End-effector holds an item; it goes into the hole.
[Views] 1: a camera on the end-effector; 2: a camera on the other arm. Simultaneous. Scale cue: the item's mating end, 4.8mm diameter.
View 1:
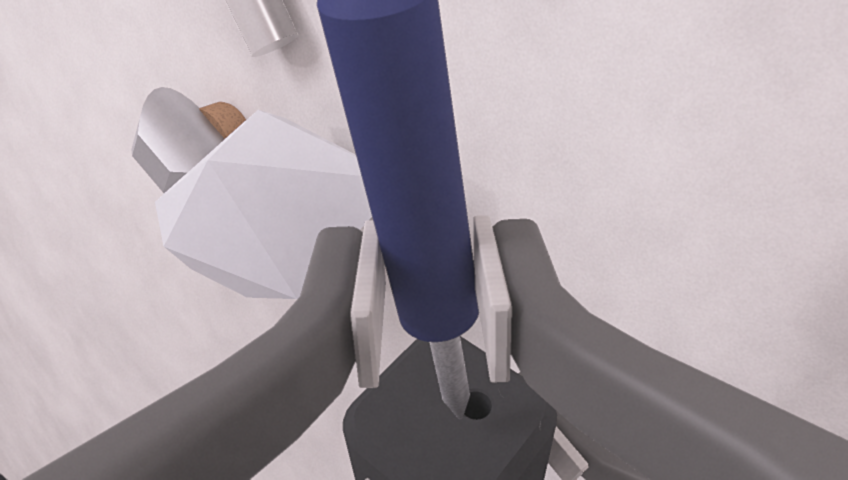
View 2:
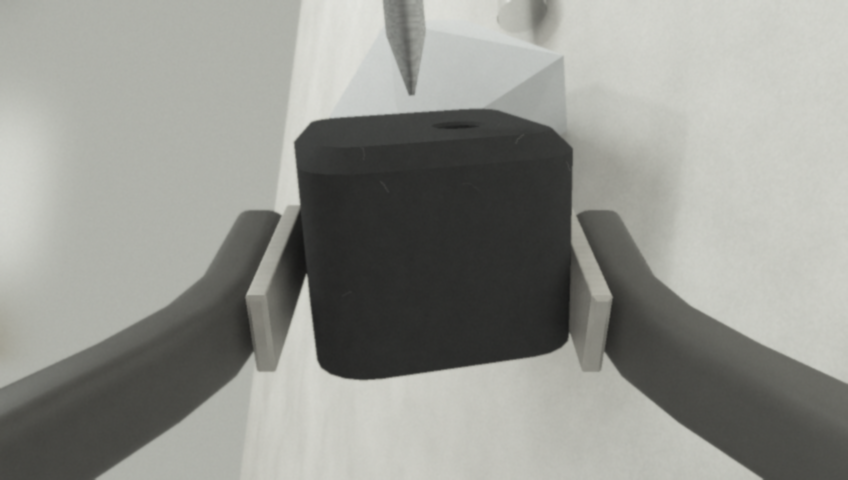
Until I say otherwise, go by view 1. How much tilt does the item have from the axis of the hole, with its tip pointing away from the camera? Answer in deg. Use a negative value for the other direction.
-3.2

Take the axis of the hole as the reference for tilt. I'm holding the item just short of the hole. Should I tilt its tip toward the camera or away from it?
Away from the camera.

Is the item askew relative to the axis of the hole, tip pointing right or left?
right

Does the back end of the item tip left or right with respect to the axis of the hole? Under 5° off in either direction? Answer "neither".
left

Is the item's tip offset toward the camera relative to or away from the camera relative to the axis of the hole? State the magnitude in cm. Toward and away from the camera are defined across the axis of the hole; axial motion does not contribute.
toward, 0.5 cm

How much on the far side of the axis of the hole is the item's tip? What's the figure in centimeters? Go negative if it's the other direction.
-0.5

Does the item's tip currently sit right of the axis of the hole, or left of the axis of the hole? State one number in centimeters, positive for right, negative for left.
-0.3

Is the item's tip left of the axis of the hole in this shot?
yes
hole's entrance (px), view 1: (476, 404)
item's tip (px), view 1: (460, 418)
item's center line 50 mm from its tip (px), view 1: (417, 201)
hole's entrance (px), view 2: (457, 124)
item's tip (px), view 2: (411, 95)
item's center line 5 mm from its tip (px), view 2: (407, 52)
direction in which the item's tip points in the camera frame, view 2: [0.09, 0.98, 0.17]
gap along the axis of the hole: 0.4 cm
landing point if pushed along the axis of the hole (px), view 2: (413, 129)
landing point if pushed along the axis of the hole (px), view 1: (460, 429)

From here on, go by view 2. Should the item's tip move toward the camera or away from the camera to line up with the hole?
away
